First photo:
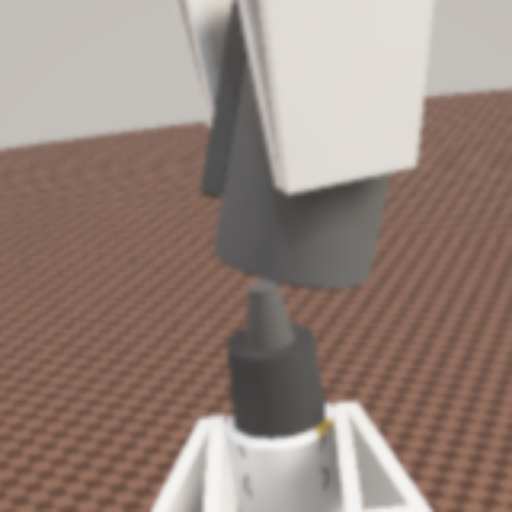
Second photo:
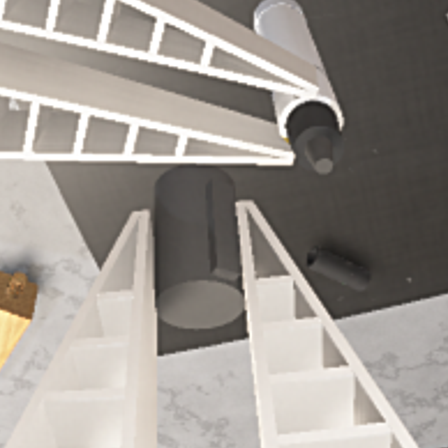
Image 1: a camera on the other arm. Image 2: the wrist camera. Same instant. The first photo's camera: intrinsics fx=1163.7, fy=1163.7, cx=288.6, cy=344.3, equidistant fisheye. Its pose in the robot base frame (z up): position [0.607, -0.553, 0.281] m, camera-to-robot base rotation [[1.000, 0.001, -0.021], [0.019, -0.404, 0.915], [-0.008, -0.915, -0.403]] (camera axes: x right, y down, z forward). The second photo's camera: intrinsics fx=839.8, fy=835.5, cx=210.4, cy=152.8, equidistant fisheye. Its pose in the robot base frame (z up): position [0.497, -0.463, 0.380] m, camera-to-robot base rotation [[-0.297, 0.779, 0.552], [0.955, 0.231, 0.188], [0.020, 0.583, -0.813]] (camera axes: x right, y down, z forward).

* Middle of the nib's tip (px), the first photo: [263, 285]
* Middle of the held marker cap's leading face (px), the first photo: [291, 264]
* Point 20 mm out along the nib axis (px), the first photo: [245, 148]
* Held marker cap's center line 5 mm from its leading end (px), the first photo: [299, 221]
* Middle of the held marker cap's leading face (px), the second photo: [194, 189]
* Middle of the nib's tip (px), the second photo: [324, 166]
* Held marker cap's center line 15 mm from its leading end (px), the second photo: [196, 244]
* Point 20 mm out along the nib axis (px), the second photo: [338, 213]
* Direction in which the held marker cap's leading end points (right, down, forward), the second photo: [-0.05, -0.73, 0.68]
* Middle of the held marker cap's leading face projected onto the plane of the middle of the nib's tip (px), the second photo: [193, 157]
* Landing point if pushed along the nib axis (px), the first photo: [304, 376]
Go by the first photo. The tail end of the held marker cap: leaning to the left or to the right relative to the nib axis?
Right
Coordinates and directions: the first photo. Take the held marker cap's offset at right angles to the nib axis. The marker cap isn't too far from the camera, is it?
No, it isn't.
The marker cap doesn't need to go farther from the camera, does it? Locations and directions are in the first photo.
Yes, it does.
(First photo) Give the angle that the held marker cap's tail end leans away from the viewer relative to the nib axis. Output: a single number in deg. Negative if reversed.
5
